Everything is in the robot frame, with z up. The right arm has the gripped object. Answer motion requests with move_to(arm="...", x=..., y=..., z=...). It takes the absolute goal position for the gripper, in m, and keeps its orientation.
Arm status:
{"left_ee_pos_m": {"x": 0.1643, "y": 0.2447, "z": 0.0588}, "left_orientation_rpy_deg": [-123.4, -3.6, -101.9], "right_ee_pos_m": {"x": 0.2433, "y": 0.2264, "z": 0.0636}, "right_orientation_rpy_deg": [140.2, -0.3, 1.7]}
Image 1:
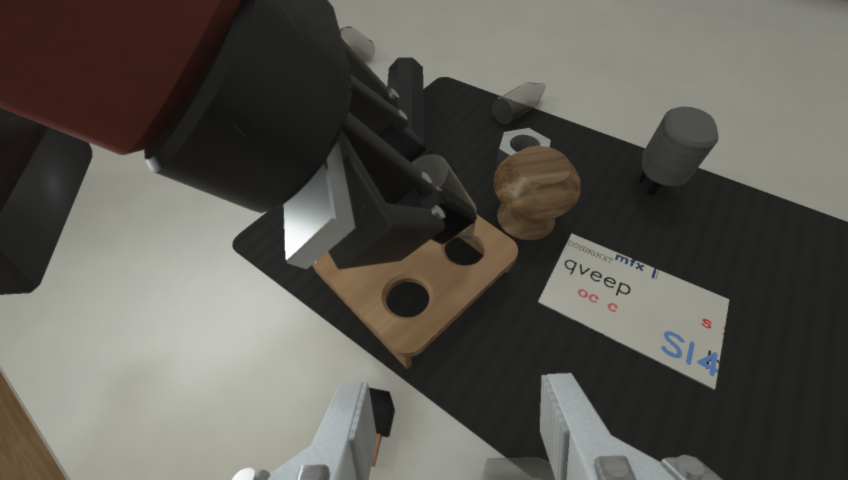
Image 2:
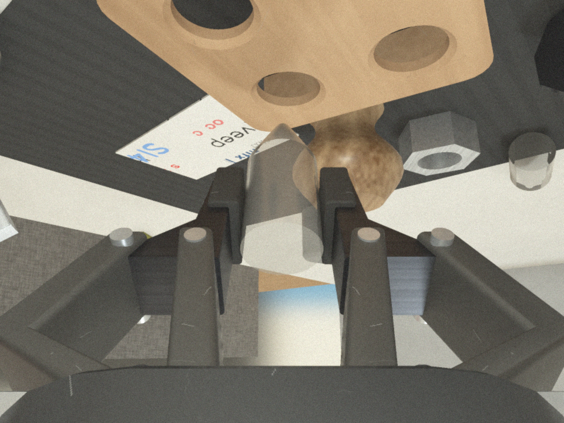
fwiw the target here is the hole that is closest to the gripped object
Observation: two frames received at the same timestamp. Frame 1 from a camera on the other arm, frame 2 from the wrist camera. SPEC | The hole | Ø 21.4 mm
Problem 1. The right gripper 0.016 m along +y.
move_to(arm="right", x=0.2433, y=0.2424, z=0.0636)
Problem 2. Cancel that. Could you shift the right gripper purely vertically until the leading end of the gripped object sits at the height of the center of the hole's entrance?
move_to(arm="right", x=0.2433, y=0.2264, z=0.0506)
